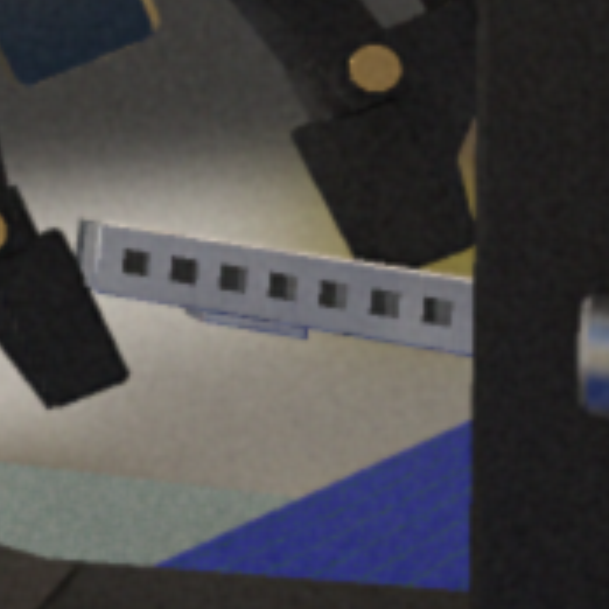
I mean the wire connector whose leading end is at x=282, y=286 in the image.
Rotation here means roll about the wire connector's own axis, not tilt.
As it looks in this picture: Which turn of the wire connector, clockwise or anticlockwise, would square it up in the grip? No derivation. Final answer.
anticlockwise
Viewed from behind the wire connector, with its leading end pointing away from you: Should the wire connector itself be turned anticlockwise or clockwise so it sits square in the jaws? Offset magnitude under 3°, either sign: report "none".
clockwise
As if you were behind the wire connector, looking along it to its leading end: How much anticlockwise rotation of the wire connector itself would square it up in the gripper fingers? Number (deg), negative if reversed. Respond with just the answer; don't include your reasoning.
-32
